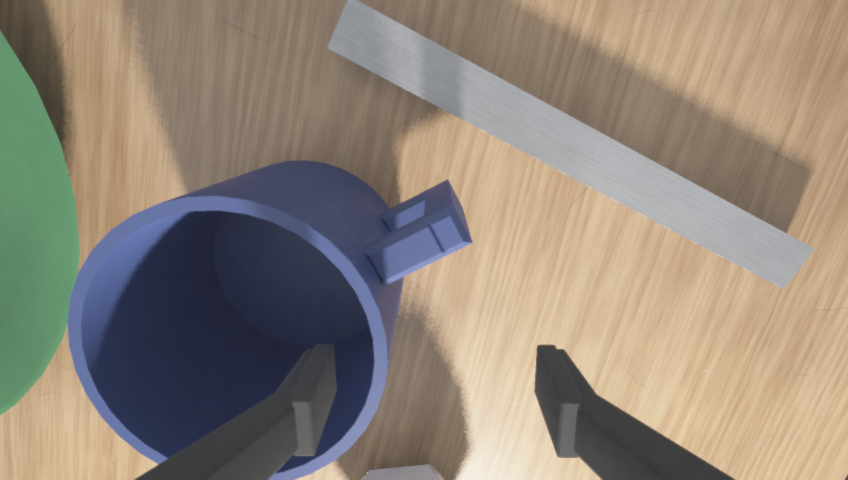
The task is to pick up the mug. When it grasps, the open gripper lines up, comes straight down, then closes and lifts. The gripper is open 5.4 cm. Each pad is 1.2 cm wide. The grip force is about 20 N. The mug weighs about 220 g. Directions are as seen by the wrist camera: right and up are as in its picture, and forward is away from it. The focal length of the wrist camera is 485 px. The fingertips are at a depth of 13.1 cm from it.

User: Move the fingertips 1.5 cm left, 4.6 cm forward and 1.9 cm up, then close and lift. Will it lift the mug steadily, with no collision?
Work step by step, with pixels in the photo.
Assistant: Open fingertips: [318, 281] and [465, 281]
Their height above the table: 2.9 cm
Way in: clear.
The fingers overlap it by 5.3 cm from their tips.
Width at the pads: 0.3 cm
Once gripped, the pads press on it head-on.
Weight: about 220 g
Center of mass: [297, 281], 3.5 cm horizontally from the middle of where it's gripped
The pads can hold that.
Answer: Yes.

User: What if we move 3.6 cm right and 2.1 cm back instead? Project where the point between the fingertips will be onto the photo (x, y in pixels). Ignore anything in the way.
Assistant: [596, 391]

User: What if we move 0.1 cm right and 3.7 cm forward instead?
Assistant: [435, 340]

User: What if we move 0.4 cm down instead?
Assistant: [434, 381]

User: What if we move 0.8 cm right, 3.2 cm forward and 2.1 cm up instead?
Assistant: [455, 280]

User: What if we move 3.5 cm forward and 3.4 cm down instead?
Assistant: [432, 439]

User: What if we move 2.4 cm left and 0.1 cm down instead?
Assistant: [345, 371]
